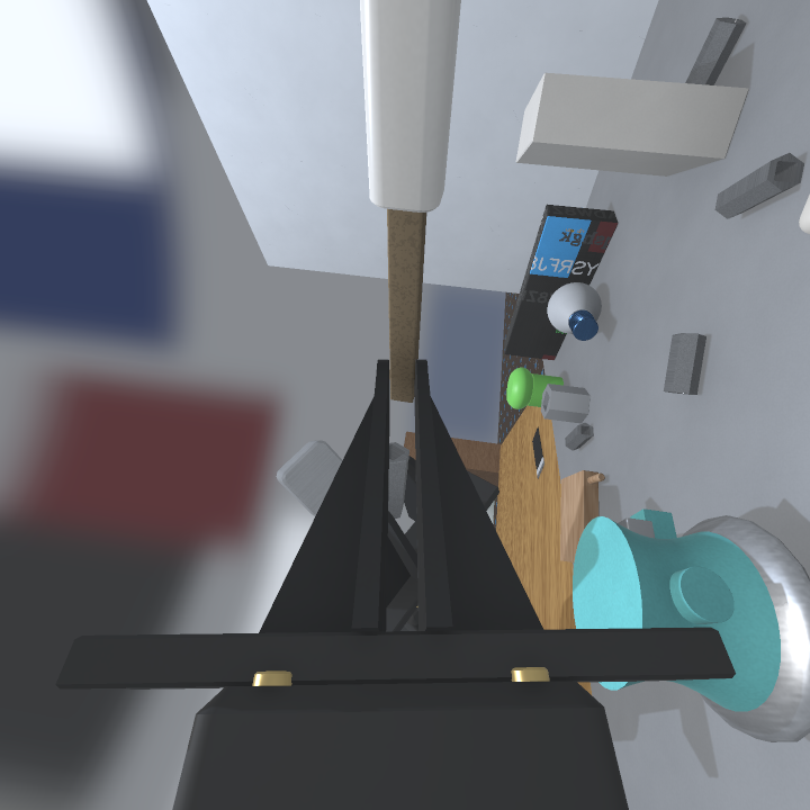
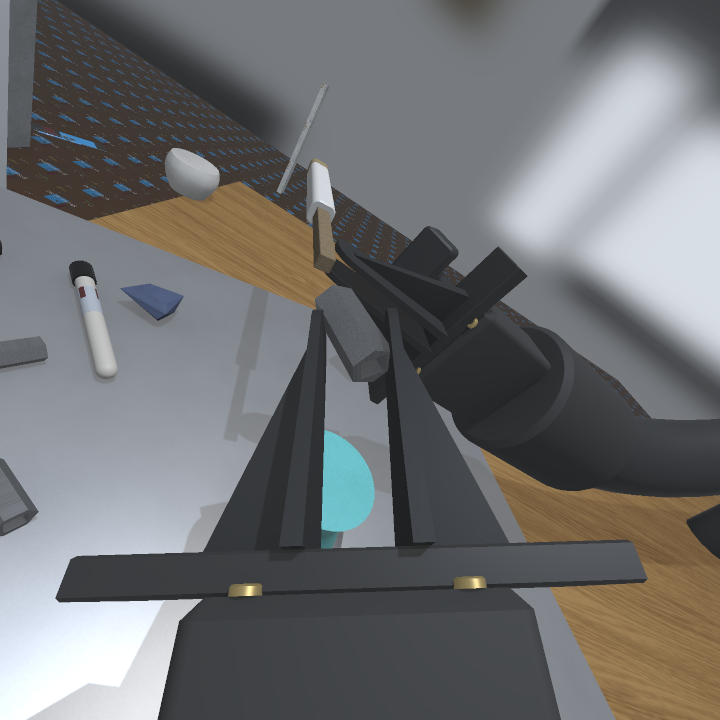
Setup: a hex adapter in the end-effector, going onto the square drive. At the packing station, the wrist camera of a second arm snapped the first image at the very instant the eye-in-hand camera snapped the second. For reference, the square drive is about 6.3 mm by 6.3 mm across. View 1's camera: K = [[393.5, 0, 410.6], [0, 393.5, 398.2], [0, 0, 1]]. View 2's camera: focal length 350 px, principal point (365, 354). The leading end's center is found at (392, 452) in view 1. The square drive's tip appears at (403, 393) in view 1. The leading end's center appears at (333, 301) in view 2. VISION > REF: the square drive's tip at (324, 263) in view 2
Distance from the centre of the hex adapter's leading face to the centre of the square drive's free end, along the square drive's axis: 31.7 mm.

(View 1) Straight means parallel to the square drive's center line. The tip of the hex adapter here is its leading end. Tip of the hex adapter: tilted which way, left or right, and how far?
4° to the right
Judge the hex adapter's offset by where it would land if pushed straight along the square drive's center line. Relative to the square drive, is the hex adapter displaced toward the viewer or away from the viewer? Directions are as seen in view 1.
Away from the viewer
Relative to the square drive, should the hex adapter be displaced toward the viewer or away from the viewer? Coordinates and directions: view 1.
Toward the viewer
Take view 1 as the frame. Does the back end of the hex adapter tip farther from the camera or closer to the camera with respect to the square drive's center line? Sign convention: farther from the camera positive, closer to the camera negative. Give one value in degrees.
-21
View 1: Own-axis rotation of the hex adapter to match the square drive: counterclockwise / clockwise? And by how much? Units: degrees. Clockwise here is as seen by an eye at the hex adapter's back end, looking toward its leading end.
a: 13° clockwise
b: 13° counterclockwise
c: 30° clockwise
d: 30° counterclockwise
c
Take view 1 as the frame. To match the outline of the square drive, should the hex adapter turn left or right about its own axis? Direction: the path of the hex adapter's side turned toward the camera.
right
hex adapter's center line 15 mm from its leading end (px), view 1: (389, 485)
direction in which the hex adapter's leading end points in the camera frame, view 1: [0.09, -0.87, -0.49]
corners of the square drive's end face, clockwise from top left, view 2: (321, 254), (334, 260), (328, 273), (314, 267)
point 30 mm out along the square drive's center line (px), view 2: (328, 307)
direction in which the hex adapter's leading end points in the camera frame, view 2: [-0.43, -0.70, 0.57]
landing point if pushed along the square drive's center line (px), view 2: (328, 255)
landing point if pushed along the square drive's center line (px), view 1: (391, 391)
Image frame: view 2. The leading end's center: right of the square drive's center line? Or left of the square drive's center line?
right
